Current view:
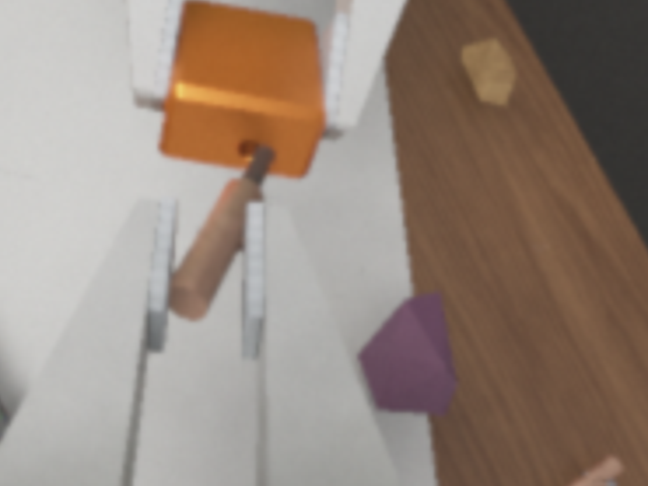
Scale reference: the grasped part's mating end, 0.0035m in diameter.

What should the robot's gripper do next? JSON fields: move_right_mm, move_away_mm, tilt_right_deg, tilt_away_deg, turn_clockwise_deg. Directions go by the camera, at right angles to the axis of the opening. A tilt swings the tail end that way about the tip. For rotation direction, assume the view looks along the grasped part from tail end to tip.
{"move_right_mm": -2.8, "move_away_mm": -0.2, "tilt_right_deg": 19, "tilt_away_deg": 2, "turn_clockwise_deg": 0}
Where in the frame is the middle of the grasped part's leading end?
(266, 153)
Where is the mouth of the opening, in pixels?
(248, 149)
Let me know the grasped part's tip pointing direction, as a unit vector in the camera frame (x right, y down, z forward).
[0.38, -0.61, 0.70]
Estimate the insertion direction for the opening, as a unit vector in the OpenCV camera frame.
[0.06, -0.67, 0.74]
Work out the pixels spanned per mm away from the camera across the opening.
4.9
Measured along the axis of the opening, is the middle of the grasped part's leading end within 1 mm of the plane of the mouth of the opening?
Yes
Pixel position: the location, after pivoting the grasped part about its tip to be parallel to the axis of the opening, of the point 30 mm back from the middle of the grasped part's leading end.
(268, 298)
